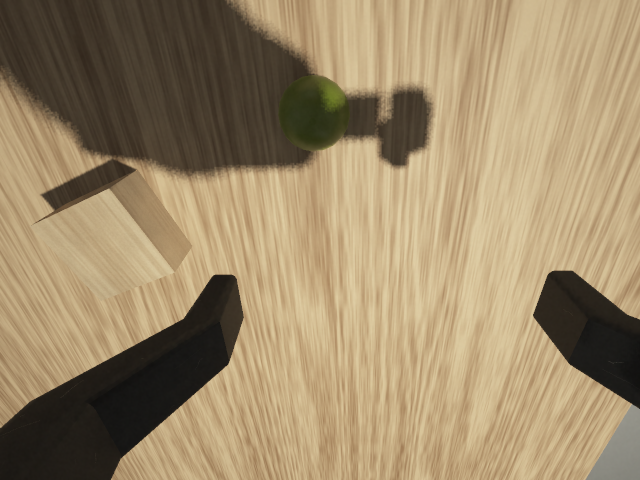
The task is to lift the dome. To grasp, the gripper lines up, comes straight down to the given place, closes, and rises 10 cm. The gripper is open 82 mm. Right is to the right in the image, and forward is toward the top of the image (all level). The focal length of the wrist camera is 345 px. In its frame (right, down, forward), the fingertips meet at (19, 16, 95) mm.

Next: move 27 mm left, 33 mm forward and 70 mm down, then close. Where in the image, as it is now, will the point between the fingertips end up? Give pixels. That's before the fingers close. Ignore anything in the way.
(303, 122)

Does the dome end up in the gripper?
No.

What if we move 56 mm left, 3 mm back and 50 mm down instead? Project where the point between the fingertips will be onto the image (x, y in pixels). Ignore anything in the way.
(231, 222)

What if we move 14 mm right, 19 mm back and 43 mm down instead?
(402, 265)
